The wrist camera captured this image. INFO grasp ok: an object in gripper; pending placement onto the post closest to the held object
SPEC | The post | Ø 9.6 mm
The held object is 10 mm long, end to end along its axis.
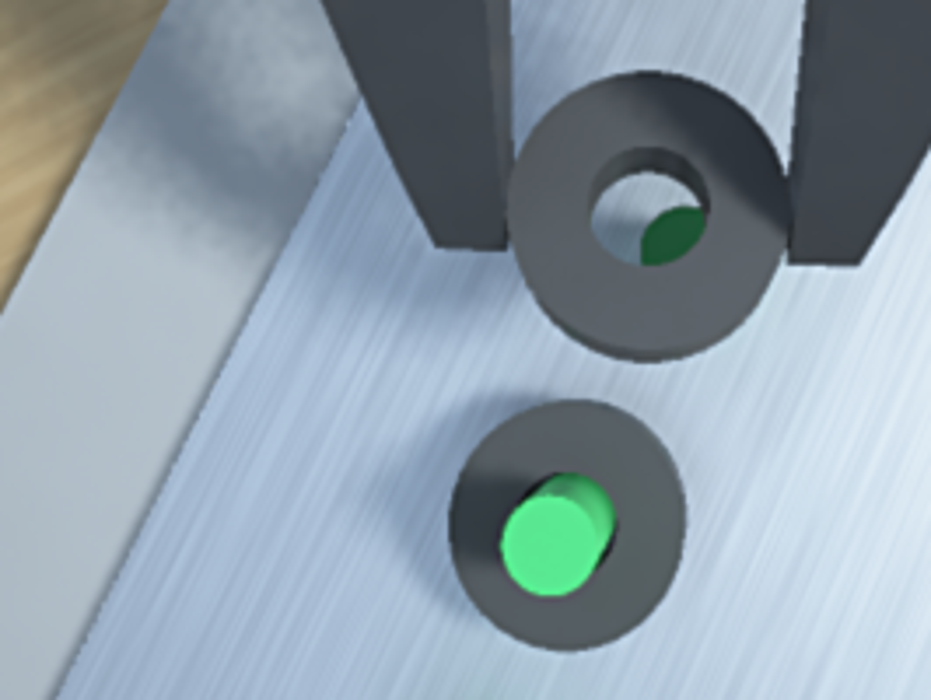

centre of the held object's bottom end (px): [647, 229]
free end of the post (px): [685, 251]
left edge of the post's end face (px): [639, 251]
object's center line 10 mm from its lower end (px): [648, 206]
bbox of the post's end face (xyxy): [639, 205, 731, 297]
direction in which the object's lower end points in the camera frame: [0.01, 0.34, 0.94]
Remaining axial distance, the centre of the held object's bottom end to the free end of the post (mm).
Hard to tell when looking along the axis: probably 0 to 10 mm. A side view would settle it.
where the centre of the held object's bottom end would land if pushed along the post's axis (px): [650, 233]
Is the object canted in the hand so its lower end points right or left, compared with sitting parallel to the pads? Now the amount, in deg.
0°
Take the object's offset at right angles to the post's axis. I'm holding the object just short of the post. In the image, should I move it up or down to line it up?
down
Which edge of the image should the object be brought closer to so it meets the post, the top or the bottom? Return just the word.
bottom
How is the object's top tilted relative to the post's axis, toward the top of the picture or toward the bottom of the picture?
up
